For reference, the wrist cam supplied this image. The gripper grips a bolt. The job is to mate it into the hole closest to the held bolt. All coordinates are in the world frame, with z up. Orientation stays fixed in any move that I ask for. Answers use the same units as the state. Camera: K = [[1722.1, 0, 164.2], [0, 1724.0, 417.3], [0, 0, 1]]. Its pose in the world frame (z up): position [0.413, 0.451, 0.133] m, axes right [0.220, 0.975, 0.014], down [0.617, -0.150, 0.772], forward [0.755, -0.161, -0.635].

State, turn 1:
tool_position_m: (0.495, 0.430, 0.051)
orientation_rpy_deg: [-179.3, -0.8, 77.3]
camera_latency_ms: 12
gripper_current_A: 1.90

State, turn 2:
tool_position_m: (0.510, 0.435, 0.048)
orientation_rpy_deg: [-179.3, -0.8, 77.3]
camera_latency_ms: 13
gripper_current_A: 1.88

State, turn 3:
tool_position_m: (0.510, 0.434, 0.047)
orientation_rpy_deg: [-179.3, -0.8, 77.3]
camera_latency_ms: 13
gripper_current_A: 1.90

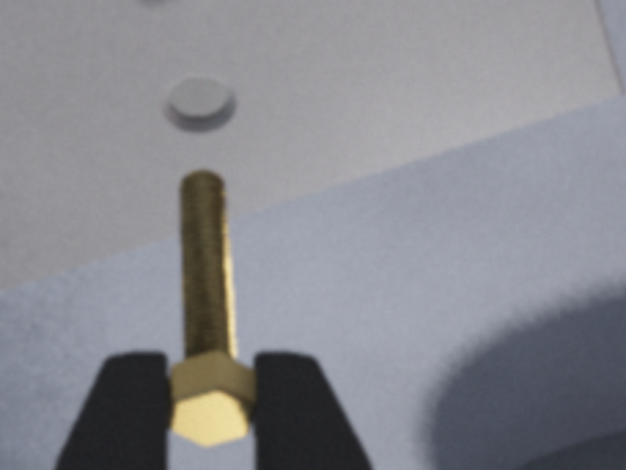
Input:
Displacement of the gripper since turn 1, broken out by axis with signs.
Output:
(0.015, 0.004, -0.004)

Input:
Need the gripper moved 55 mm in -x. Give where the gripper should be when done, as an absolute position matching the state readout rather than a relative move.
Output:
(0.455, 0.434, 0.047)
